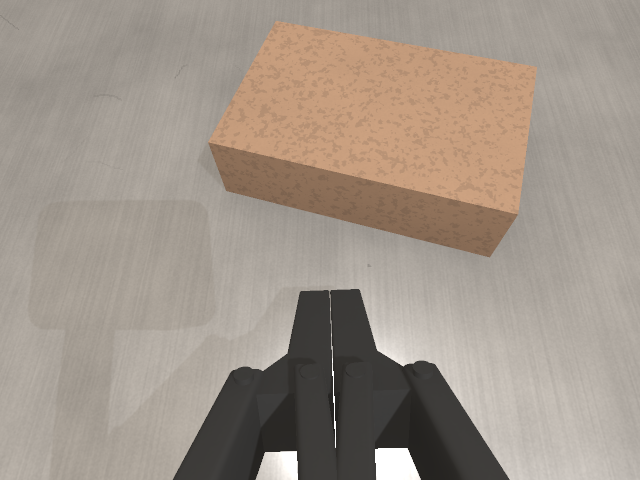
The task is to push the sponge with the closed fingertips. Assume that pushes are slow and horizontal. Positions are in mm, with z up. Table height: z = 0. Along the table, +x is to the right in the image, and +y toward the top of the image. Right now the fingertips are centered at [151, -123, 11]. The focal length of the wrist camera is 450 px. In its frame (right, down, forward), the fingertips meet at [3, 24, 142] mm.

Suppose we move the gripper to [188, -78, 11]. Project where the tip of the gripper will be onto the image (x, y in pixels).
[432, 195]

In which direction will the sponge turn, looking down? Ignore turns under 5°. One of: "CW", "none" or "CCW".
CCW

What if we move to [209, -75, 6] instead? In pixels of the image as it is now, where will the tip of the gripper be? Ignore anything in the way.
[487, 193]

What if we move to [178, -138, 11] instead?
[423, 362]

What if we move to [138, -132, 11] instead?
[290, 345]
